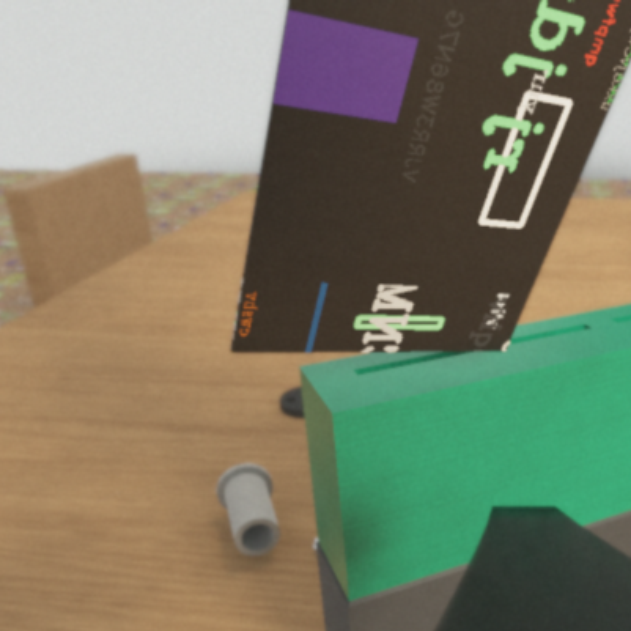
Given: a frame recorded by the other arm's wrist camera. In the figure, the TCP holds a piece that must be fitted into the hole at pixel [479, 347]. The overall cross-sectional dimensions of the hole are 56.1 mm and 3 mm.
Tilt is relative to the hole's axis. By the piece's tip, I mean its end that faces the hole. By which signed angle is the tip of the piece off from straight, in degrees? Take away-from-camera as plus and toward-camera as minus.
+12°

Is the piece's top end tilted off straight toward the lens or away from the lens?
Toward the lens, 12 degrees.

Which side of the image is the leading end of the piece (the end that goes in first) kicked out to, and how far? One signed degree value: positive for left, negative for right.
18°

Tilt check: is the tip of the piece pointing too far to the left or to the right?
left

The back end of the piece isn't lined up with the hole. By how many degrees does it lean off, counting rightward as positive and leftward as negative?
+18°

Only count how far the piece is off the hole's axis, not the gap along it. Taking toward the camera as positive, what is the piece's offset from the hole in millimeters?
21.3 mm

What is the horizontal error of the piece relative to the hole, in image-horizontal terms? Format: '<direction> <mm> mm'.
left 19.6 mm

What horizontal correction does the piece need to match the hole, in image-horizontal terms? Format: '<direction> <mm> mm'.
right 19.6 mm
